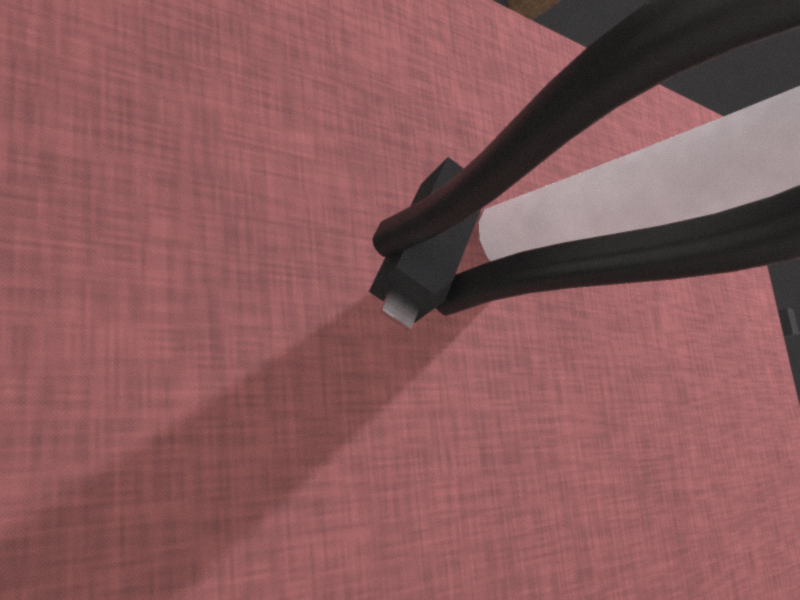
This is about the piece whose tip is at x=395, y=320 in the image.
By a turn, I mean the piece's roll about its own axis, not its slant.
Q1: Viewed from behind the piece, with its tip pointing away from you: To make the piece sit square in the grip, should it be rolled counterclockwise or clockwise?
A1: counterclockwise
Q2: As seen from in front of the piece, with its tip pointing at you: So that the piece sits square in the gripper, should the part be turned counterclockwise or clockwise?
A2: clockwise
